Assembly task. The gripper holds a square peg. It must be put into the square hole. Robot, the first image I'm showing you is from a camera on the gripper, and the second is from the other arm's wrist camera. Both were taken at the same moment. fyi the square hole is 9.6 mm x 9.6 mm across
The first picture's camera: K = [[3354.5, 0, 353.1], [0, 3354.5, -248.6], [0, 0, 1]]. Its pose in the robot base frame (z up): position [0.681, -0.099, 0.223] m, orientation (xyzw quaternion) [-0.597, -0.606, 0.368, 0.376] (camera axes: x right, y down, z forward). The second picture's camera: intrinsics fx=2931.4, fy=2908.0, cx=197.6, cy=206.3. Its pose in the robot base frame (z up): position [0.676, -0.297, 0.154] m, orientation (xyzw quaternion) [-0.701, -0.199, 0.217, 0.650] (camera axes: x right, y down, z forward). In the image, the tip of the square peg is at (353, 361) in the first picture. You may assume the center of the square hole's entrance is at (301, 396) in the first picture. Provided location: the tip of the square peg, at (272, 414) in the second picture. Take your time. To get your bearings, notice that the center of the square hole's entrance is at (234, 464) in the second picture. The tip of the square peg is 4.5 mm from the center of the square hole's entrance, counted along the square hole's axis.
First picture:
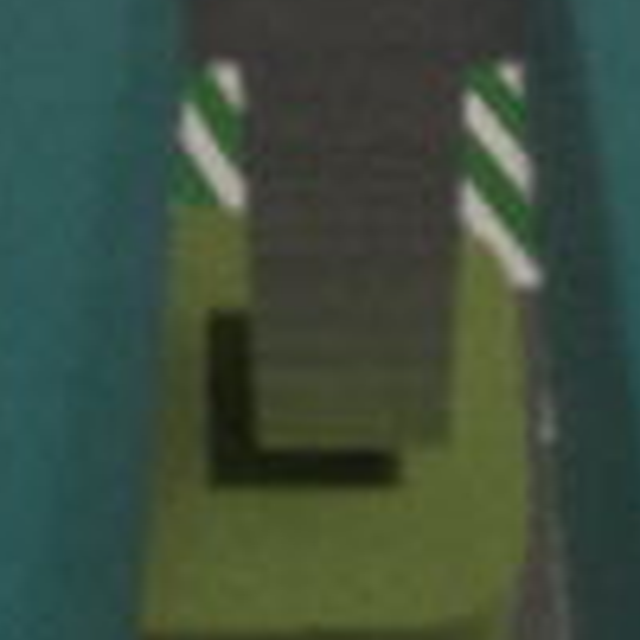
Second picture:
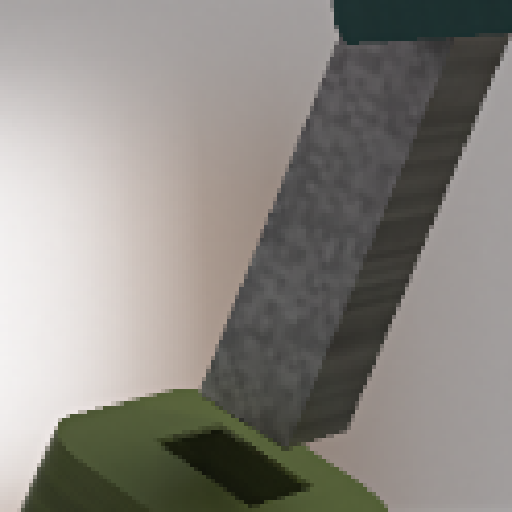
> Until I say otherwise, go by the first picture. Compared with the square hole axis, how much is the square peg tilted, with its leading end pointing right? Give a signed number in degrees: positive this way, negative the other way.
+2

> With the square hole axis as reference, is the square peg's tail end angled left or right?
left

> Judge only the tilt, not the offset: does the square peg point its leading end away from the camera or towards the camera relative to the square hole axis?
towards

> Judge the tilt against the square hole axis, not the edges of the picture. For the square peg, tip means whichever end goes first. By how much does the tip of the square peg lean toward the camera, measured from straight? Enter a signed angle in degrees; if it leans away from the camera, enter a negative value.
2°
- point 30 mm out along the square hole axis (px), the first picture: (315, 121)
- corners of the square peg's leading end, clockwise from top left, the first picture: (261, 276), (446, 276), (449, 449), (258, 449)
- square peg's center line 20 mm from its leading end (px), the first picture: (353, 165)
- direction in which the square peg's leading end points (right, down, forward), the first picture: [0.00, 0.58, 0.81]
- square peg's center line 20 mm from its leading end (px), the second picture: (359, 200)
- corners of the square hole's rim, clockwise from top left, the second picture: (159, 442), (220, 425), (309, 485), (249, 504)
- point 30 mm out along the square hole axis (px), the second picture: (382, 144)
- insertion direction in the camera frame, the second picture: [-0.38, 0.87, 0.32]
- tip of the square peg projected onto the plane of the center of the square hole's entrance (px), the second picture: (251, 460)
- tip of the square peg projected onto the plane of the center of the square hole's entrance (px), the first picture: (350, 397)

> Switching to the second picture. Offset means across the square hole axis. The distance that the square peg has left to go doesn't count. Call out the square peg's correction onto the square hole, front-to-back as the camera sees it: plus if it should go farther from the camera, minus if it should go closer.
-2.2 mm

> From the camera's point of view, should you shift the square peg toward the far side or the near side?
The near side

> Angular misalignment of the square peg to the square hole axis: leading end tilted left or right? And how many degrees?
3° right
